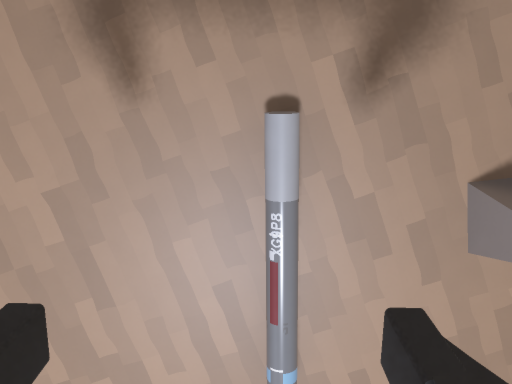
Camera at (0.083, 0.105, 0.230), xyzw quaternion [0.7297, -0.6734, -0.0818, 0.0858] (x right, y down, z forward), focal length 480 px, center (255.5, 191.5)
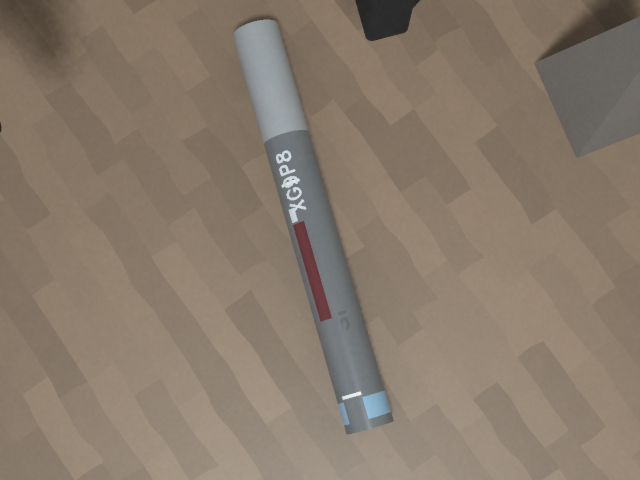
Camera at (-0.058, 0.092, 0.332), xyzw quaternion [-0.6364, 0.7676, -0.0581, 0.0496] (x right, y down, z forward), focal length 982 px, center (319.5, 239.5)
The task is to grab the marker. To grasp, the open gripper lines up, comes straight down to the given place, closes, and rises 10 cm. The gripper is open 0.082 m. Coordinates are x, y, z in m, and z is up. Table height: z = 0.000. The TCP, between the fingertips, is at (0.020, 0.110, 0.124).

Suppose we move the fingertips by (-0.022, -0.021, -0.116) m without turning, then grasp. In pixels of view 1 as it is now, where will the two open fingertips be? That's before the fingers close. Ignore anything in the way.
(192, 252) and (359, 254)

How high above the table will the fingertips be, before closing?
0.008 m

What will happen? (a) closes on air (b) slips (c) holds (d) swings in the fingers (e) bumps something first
c

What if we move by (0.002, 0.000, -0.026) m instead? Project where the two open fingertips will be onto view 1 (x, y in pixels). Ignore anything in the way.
(84, 282) and (361, 286)
